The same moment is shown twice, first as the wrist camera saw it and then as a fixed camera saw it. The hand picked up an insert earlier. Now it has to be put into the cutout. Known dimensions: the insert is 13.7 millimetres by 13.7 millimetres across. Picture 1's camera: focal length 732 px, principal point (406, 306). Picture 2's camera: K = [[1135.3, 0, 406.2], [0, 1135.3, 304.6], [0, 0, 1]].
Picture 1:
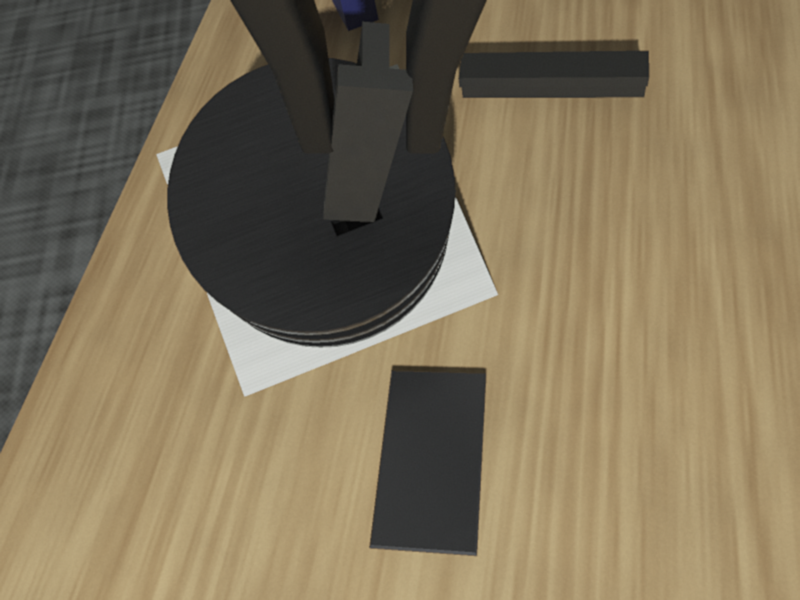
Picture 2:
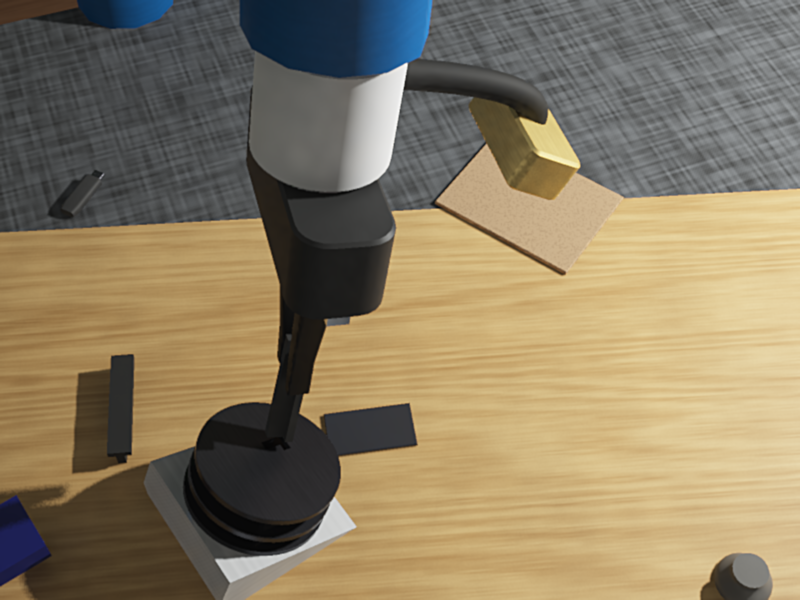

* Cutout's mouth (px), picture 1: (350, 205)
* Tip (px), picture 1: (349, 197)
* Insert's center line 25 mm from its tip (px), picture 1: (356, 156)
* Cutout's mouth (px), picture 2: (274, 442)
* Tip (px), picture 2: (277, 433)
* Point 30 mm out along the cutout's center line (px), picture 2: (288, 407)
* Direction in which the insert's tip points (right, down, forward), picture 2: [-0.23, 0.80, 0.55]
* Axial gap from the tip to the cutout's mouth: 7.4 mm
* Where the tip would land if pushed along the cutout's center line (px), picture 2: (274, 442)
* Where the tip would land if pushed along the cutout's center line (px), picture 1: (351, 205)
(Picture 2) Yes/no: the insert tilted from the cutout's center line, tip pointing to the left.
No
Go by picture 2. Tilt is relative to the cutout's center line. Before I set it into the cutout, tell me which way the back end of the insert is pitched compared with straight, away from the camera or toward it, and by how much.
Away from the camera by 6°
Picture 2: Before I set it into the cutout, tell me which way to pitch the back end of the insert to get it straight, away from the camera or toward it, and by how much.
Toward the camera by 6°
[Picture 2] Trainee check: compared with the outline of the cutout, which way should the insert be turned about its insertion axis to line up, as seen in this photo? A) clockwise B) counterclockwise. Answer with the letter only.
B
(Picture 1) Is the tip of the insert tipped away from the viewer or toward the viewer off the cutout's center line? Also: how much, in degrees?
Toward, 2 degrees
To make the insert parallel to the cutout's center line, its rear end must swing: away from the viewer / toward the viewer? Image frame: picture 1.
Toward
